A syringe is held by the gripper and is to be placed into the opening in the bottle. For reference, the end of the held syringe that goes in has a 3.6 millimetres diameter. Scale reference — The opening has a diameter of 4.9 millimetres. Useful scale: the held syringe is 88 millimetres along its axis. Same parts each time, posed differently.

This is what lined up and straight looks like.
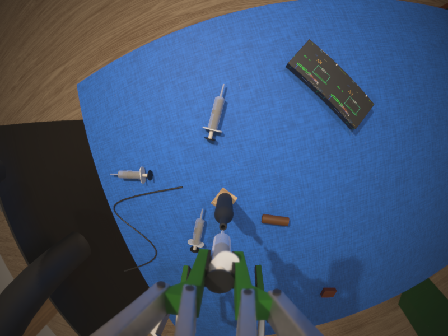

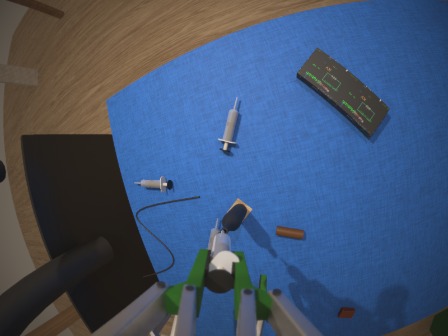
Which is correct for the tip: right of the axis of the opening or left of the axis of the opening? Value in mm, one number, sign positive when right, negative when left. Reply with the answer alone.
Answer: 1.6

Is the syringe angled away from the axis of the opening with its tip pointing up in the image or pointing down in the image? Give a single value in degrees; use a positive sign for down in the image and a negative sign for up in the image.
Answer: -6

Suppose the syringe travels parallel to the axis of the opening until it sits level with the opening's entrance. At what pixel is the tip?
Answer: x=225, y=227

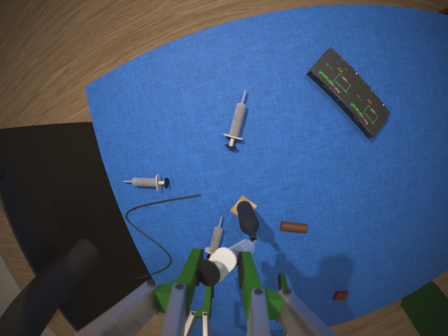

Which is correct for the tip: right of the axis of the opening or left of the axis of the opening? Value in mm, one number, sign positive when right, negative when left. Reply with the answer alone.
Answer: 1.3

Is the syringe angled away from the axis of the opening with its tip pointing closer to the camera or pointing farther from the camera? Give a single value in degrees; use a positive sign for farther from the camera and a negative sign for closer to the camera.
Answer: 17

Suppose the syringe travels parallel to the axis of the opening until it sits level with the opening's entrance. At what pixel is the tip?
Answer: x=254, y=236
